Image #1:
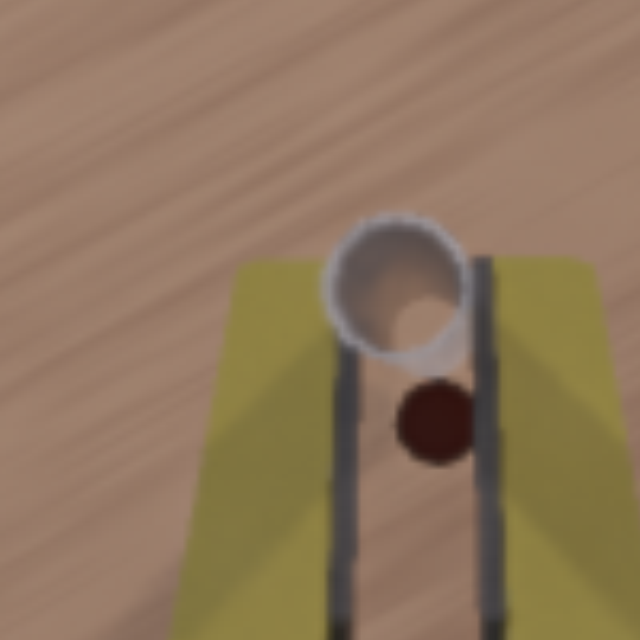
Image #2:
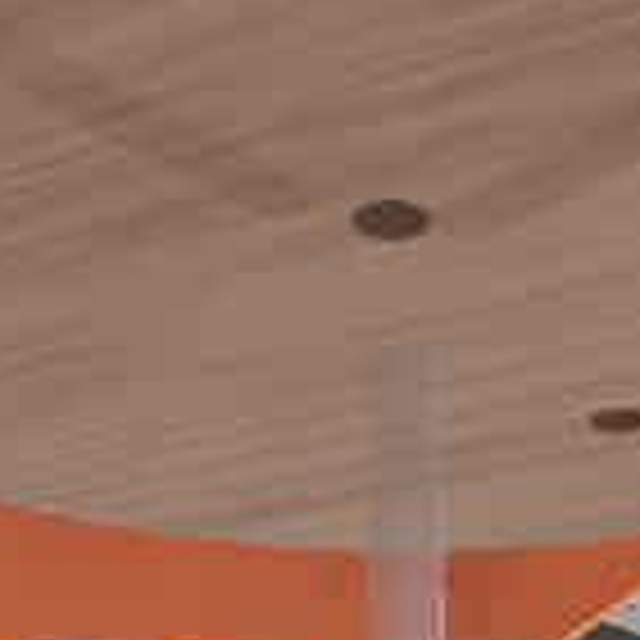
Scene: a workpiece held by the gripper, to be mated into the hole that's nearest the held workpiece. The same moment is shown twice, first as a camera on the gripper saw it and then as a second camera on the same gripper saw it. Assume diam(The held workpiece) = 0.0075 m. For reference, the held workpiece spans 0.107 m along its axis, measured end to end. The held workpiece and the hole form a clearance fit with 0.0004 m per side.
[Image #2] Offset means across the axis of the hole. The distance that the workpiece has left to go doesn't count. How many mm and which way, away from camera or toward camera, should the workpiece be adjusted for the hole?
7.8 mm toward the camera.

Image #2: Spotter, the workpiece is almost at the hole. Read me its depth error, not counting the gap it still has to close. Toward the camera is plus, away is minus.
-7.8 mm

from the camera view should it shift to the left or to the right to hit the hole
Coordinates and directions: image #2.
to the left

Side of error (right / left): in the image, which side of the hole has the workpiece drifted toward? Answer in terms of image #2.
Right
